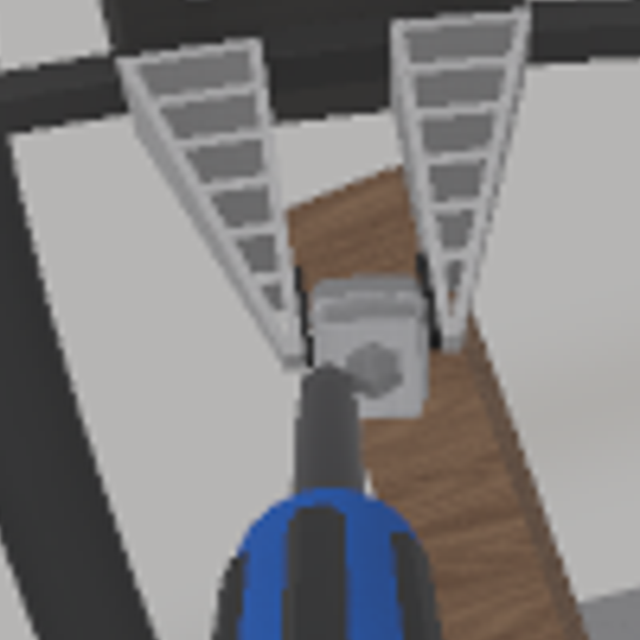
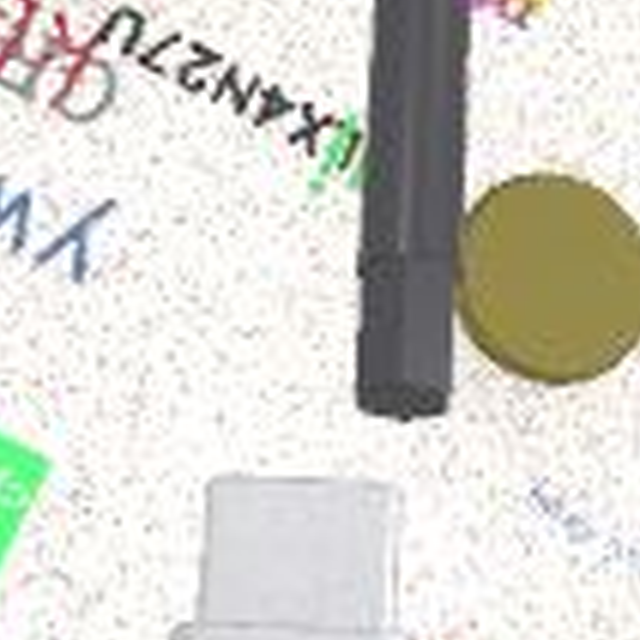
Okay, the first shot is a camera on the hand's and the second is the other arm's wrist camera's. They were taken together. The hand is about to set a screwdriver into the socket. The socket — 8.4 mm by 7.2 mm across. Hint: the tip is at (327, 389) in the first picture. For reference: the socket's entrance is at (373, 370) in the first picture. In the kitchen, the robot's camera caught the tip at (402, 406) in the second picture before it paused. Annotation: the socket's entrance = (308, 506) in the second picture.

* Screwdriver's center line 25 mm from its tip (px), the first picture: (328, 445)
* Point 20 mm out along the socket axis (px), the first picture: (378, 411)
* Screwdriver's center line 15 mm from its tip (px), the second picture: (412, 214)
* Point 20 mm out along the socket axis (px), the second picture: (325, 241)
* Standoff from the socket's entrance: 7.6 mm
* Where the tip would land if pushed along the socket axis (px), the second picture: (397, 511)
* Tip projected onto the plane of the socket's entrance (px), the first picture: (327, 374)
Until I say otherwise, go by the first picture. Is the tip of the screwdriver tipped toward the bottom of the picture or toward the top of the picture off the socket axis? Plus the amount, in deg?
0.0 degrees
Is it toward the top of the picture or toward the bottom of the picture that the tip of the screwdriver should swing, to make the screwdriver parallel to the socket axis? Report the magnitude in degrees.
0.0 degrees
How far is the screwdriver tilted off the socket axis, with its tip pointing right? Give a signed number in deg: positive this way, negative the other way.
0.0
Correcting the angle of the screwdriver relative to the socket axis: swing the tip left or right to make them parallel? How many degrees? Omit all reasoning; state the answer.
0.0 degrees
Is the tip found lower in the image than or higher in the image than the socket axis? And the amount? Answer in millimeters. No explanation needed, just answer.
0.4 mm lower
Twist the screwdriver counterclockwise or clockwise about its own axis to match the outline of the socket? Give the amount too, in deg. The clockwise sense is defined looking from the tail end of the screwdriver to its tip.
Can't tell exactly from this view: probably between 19.0 degrees clockwise and 9.0 degrees counterclockwise. I'd look again from closer, or from another side.
